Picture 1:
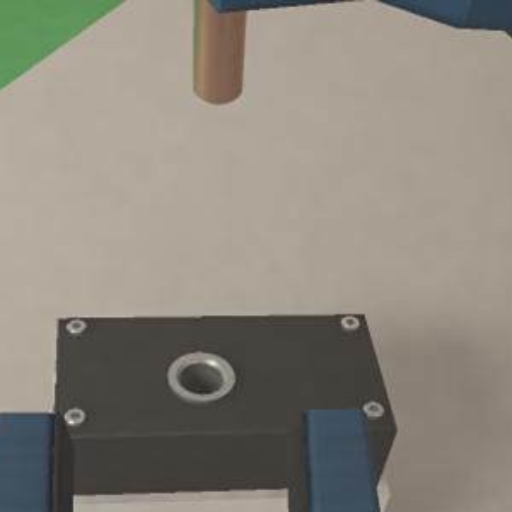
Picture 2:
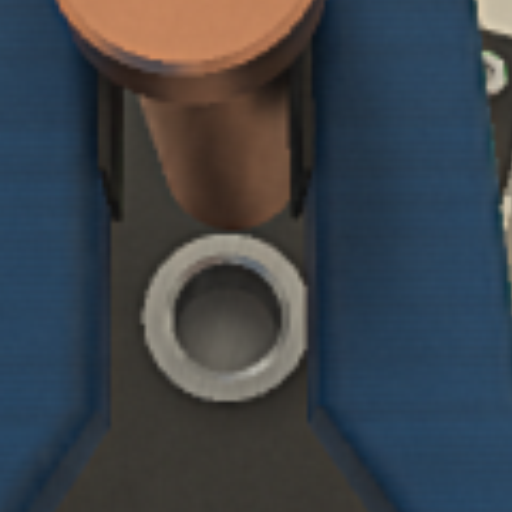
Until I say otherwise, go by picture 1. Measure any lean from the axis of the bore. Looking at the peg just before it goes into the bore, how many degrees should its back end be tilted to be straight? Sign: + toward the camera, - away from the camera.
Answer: -4.9°
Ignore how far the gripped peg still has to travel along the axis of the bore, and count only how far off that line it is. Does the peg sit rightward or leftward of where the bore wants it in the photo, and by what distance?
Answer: Leftward, 1 mm
